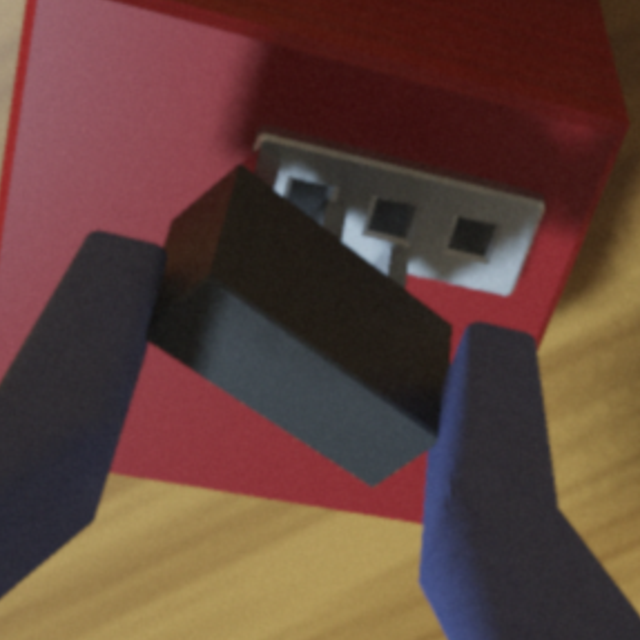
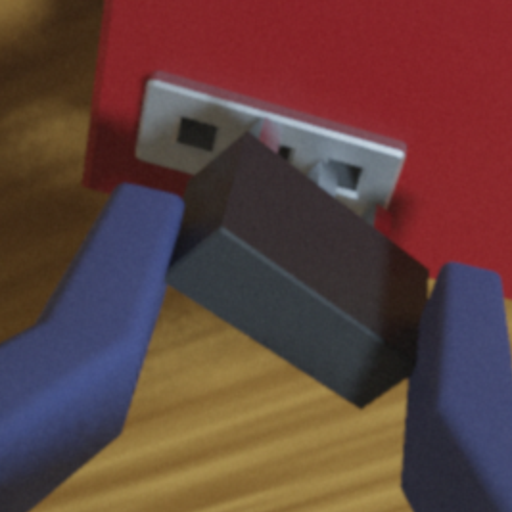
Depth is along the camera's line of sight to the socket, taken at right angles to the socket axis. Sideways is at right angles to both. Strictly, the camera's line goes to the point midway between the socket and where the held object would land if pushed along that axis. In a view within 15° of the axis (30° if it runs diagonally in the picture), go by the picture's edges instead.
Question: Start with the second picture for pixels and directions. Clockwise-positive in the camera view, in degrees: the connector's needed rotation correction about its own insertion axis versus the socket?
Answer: -29°

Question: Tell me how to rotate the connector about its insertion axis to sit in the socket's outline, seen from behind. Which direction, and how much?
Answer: Counterclockwise, 29 degrees

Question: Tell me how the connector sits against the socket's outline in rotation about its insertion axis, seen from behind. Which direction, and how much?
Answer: Clockwise, 29 degrees

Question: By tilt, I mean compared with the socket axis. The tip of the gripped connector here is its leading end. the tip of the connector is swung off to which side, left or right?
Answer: left

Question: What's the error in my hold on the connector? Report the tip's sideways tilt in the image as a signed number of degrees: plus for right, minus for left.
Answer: -2°

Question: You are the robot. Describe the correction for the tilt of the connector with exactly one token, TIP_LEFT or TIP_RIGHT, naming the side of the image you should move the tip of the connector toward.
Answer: TIP_RIGHT

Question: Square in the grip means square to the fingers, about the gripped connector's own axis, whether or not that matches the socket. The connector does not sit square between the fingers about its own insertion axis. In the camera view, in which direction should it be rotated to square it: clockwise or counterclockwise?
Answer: Counterclockwise

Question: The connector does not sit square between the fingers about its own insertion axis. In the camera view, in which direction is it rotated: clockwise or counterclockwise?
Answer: Clockwise

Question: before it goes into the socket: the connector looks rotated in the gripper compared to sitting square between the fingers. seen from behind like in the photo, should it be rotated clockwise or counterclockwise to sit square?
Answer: counterclockwise

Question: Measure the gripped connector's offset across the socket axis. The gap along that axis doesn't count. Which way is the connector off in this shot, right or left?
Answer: It's off to the right.

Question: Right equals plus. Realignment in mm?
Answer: -5.9 mm

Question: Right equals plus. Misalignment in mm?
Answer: 5.9 mm

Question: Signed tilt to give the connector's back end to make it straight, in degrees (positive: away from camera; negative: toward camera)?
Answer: +5°

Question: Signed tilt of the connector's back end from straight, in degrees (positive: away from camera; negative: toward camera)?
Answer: -5°
